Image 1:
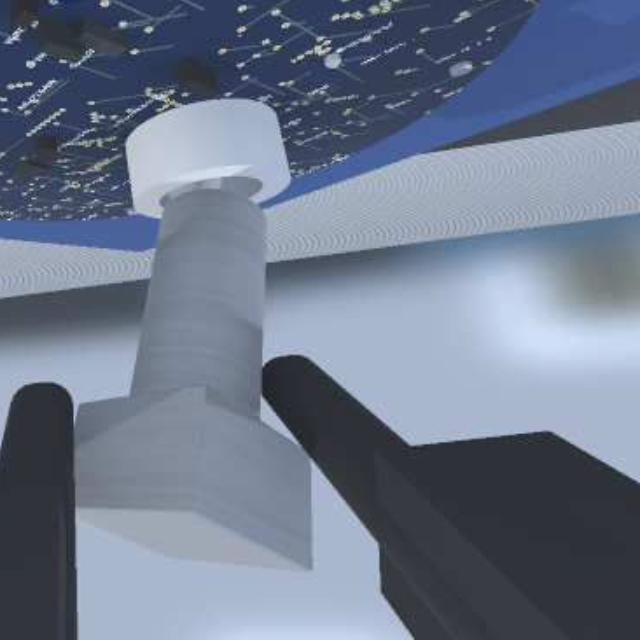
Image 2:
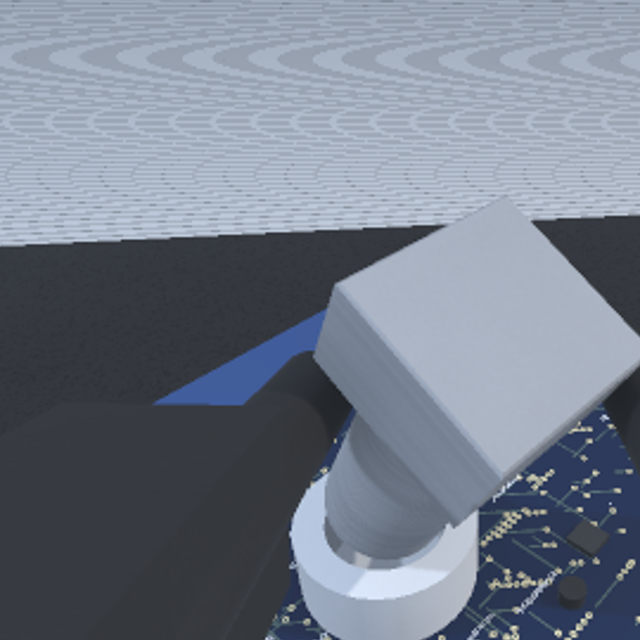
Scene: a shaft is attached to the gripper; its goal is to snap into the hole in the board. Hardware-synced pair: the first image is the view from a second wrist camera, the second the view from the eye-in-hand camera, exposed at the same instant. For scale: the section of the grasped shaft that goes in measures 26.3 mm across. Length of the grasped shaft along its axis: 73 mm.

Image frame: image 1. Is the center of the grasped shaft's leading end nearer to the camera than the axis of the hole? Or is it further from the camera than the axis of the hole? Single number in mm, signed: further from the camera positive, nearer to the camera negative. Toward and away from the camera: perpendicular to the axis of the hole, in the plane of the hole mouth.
-1
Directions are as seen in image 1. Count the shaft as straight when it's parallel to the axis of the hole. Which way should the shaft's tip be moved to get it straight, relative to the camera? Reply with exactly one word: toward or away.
toward
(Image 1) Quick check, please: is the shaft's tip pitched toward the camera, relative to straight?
No
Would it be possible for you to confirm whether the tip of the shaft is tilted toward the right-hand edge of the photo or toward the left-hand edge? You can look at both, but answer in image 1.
It is tilted toward the right-hand edge.
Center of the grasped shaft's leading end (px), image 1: [212, 222]
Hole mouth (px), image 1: [210, 195]
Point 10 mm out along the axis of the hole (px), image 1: [216, 231]
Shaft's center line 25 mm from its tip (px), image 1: [203, 307]
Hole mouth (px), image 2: [385, 519]
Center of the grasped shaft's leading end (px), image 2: [386, 497]
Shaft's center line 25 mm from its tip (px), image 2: [416, 452]
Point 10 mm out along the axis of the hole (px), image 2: [382, 487]
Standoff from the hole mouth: 8 mm
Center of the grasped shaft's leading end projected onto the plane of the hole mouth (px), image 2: [389, 521]
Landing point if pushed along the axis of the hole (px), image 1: [207, 194]
